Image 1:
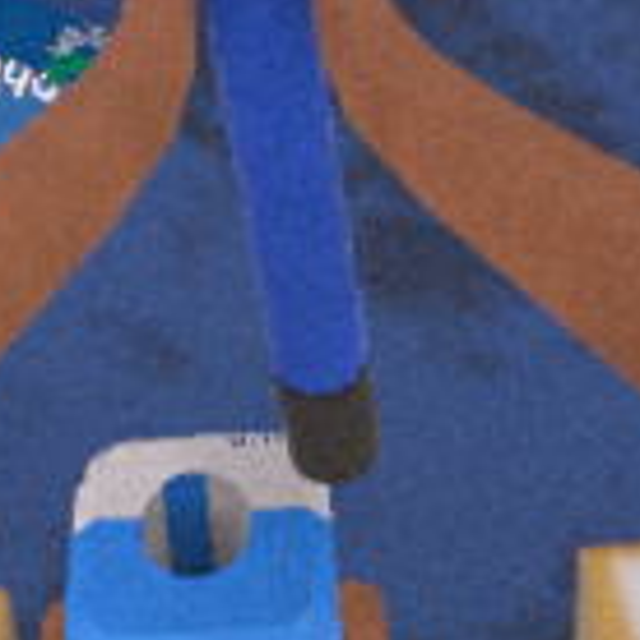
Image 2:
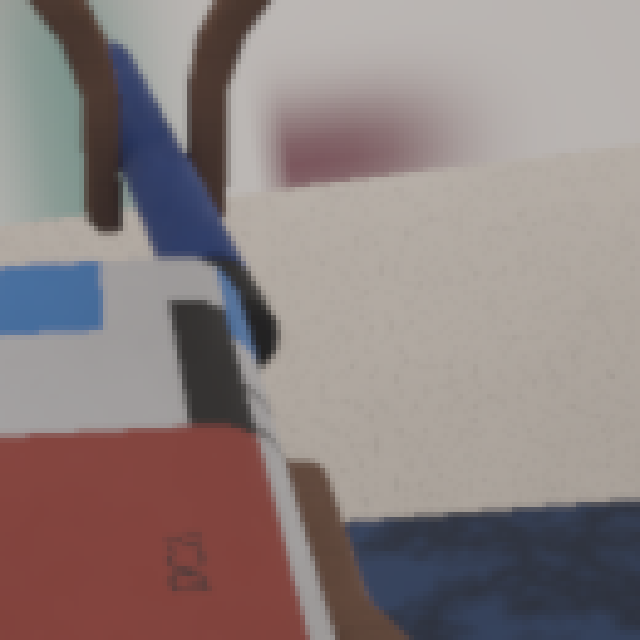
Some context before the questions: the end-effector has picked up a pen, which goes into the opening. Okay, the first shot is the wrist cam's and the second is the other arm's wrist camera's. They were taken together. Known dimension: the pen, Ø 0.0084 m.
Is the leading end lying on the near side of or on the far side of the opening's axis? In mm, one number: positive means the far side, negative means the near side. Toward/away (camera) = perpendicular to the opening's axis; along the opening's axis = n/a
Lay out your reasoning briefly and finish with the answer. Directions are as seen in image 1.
Image 1: leading end at (335, 449), opening at (195, 522)
Image 2: leading end at (237, 343), opening at (95, 377)
Let g be the gap along the axis, d the offset away from image 1's camera, and s the offset to the right in image 1
s ≈ 13.1 mm
In image 1 it looks 3.7 mm out along the axis: 0.59 g + 0.8 d - 0.06 s = 3.7
In image 2 it looks 2.6 mm out along the axis: 0.45 g - 0.89 d - 0.02 s = 2.6
Solving: g = 7.1 mm, d = 0.4 mm
So: 0.4
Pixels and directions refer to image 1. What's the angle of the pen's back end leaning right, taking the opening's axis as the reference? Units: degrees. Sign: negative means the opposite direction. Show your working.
Leading end at (335, 449)
30 mm back along its center line: (291, 189)
If it were straight, that would be at (322, 187)
The difference has a component of 30.9 px left
At about 12.2 px/mm, that's 30.9 / 12.2 = 2.5 mm
Its back end leans asin(2.5 / 30) = 5° that way, so its leading end points right
So: -5
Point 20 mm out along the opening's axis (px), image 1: (178, 360)
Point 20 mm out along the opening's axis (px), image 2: (91, 286)
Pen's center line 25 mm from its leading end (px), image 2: (191, 246)
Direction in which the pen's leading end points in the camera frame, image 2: [0.12, 0.39, -0.91]
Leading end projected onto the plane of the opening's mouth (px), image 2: (246, 378)
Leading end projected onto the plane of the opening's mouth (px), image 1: (338, 504)
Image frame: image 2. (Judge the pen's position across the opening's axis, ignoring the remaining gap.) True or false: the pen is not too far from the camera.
False
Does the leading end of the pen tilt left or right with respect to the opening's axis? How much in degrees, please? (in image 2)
5 deg right
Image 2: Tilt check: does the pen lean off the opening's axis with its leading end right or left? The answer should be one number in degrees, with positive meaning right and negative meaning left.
5
